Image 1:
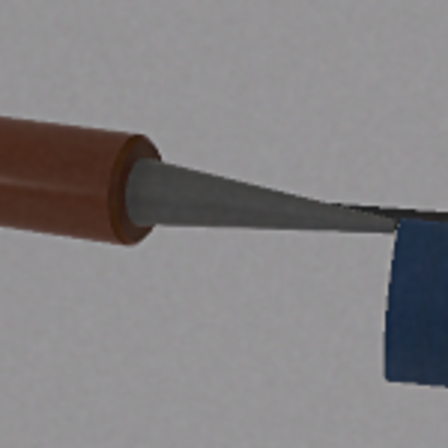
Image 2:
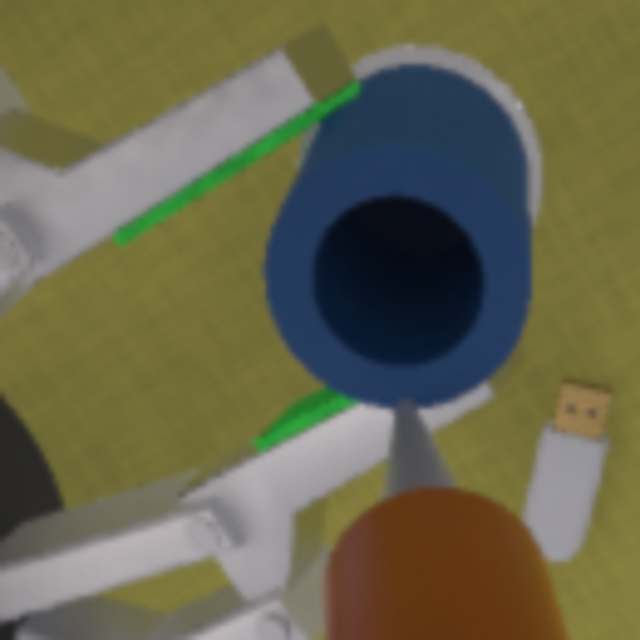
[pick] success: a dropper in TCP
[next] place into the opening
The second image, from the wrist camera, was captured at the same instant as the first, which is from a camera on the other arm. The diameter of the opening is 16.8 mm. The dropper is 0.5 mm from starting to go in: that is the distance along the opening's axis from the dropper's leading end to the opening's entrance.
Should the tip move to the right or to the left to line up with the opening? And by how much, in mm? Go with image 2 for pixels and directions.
Left, 3.0 mm
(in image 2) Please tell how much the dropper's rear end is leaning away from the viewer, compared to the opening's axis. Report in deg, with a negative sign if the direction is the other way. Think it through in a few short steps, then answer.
Tip at (405, 409)
30 mm back along its center line: (426, 529)
If it were straight, that would be at (385, 532)
The difference has a component of 9.8 px toward the viewer
At about 10.69 px/mm, that's 9.8 / 10.69 = 0.9 mm
Its rear end leans asin(0.9 / 30) = 2° that way, so its tip points away from the viewer
Answer: -2
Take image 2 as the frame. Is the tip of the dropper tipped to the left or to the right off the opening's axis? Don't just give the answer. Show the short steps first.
Tip at (405, 409)
30 mm back along its center line: (426, 529)
If it were straight, that would be at (385, 532)
The difference has a component of 39.3 px to the right
At about 11.77 px/mm, that's 39.3 / 11.77 = 3.3 mm
Its rear end leans asin(3.3 / 30) = 6° that way, so its tip points to the left
Answer: Left
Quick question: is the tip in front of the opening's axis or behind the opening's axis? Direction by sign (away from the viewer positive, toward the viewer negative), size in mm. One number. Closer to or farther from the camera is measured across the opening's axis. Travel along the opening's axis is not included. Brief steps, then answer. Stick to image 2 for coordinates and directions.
Image 2: tip at (405, 409), opening at (398, 283)
Image 1: tip at (395, 227), opening at (394, 299)
Let g be the gap along the axis, d the offset away from image 2's camera, and s the offset to the right in image 2
s ≈ 3.0 mm
In image 2 it looks 11.8 mm out along the axis: 0.29 g + 0.96 d - 0.03 s = 11.8
In image 1 it looks 1.0 mm out along the axis: 1.0 g + 0.06 d - 0.06 s = 1.0
Solving: g = 0.4 mm, d = 12.3 mm
Answer: 12.3
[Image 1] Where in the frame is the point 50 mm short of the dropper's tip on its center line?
(94, 184)
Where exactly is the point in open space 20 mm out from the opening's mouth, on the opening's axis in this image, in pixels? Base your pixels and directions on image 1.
(270, 287)
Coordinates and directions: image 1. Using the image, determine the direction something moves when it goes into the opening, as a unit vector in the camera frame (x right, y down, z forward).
[0.99, 0.10, -0.08]
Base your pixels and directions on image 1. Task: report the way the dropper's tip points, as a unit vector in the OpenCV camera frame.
[0.97, 0.15, -0.18]
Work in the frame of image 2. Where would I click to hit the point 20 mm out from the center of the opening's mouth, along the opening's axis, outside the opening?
(384, 349)
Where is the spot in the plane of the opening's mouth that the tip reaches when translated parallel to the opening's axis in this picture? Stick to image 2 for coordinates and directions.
(406, 408)
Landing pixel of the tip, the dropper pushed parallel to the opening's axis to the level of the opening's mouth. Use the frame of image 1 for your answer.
(398, 227)
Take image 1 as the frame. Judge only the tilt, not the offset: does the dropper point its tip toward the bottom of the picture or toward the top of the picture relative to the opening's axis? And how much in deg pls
Down, 3°
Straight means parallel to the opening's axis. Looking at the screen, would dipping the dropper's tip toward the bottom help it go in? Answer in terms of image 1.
No
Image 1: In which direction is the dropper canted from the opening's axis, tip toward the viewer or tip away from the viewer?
Toward
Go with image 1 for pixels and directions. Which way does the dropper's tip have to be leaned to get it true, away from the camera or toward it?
Away
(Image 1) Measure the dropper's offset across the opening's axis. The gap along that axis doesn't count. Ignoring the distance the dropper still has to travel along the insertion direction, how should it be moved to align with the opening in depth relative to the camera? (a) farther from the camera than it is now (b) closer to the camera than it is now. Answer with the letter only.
a
